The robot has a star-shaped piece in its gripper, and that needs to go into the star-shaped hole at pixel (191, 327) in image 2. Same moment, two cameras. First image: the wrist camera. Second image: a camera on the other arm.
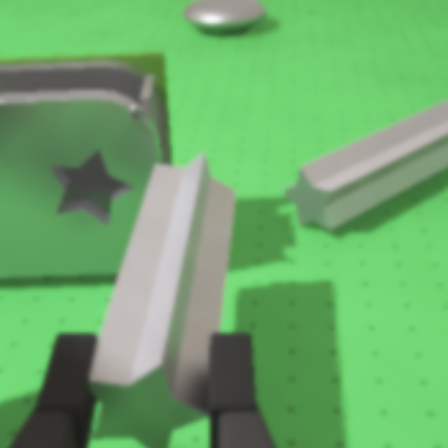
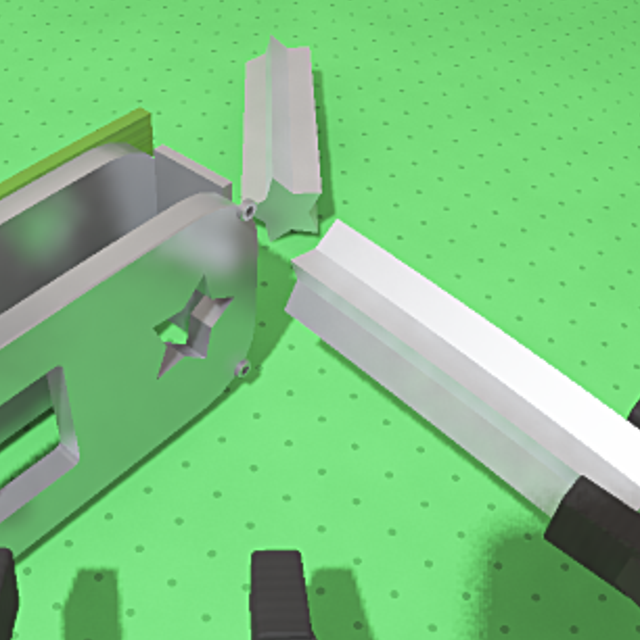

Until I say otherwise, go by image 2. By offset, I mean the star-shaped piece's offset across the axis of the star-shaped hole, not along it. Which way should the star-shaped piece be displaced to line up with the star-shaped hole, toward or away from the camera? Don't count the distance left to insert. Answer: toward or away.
toward
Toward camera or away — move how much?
18 mm toward the camera.
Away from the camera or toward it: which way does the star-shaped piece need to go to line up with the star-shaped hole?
toward
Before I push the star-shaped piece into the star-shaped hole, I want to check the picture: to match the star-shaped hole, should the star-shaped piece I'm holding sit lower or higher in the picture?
lower
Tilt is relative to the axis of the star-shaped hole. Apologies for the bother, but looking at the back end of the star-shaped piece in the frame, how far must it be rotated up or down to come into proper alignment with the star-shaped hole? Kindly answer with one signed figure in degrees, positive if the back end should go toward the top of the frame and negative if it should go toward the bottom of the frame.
+4°
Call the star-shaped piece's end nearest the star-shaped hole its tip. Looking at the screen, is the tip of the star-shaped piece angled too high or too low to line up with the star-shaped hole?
Too high
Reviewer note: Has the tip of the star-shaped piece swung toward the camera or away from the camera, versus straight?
The tip has swung 2° away from the camera.
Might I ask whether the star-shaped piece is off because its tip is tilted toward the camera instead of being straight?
No
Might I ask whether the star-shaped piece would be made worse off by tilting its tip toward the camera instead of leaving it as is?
No
